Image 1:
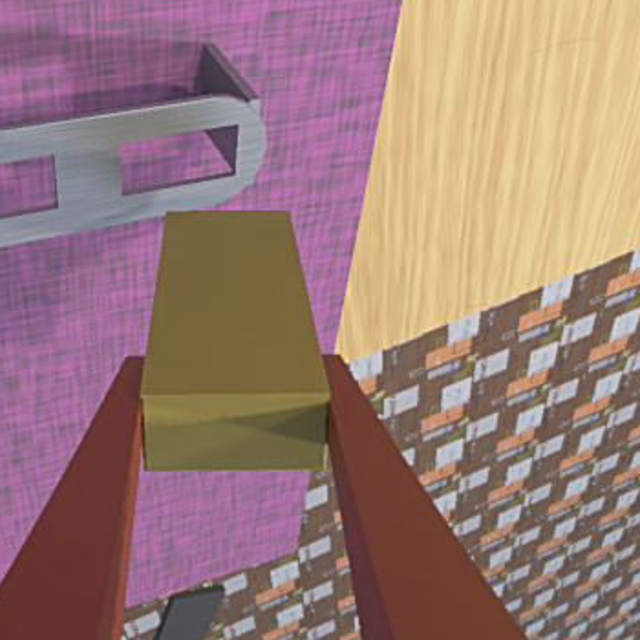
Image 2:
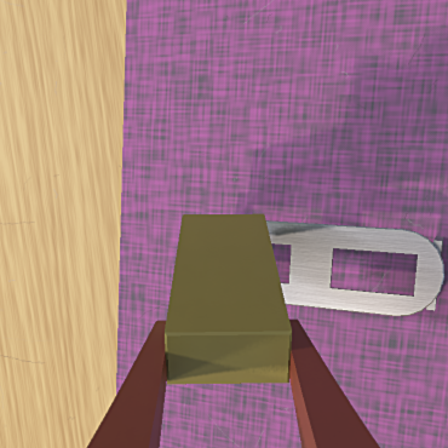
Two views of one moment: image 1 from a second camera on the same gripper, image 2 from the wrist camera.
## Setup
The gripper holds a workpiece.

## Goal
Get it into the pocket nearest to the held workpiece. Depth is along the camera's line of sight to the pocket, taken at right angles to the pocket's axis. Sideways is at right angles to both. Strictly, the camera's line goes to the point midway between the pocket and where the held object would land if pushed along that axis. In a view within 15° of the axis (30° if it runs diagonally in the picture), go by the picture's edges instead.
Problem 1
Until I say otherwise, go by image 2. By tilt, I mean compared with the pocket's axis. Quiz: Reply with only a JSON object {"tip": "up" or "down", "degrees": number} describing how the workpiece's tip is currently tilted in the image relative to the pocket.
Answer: {"tip": "up", "degrees": 21}
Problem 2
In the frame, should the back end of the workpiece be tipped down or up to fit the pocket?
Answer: up
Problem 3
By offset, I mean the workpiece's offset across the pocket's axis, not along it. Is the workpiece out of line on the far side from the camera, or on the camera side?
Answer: On the far side from the camera, 2.8 mm.
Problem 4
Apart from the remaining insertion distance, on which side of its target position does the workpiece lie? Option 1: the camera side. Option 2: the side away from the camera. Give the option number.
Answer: 2
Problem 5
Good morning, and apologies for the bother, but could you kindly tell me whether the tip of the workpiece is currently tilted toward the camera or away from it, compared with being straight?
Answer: Away
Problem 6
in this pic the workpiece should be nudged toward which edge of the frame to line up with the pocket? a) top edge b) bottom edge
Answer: b
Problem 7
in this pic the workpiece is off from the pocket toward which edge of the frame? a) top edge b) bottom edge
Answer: a
